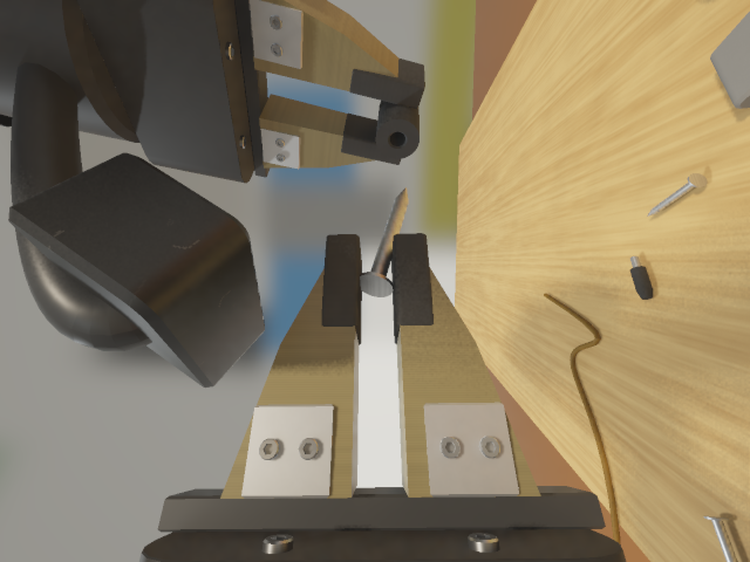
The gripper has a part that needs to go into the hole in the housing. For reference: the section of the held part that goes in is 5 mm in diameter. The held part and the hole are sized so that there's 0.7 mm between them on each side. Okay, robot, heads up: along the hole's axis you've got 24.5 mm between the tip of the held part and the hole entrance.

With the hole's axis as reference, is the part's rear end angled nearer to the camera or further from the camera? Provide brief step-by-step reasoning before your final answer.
Tip at (405, 188)
30 mm back along its center line: (386, 248)
If it were straight, that would be at (404, 253)
The difference has a component of 2.5 px nearer to the camera
At about 2.0 px/mm, that's 2.5 / 2.0 = 1.2 mm
Its rear end leans asin(1.2 / 30) = 2° that way, so its tip points further from the camera
=> nearer
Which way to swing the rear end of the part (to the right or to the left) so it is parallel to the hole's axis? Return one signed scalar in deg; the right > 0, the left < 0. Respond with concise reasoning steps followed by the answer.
Tip at (405, 188)
30 mm back along its center line: (386, 248)
If it were straight, that would be at (404, 253)
The difference has a component of 18.2 px to the left
At about 3.21 px/mm, that's 18.2 / 3.21 = 5.7 mm
Its rear end leans asin(5.7 / 30) = 11° that way, so its tip points to the right
=> 11
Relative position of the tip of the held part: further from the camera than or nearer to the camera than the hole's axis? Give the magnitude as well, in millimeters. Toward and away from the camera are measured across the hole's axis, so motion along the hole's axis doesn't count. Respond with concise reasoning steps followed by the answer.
Tip at (405, 188), hole at (397, 140)
Gap along the axis ≈ 24.5 mm
Pushed straight in, it lands at (406, 147)
Its miss has a component of 7.4 px further from the camera
Scale that way ≈ 2.23 px/mm
Offset = 7.4 / 2.23 = 3.3 mm
=> further, 3.3 mm
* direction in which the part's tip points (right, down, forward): [0.26, -0.78, 0.57]
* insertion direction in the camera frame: [0.07, -0.83, 0.56]
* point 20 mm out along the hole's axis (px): (396, 172)
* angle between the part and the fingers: 18 deg
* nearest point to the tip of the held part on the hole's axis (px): (395, 180)
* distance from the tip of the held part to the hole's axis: 5.0 mm
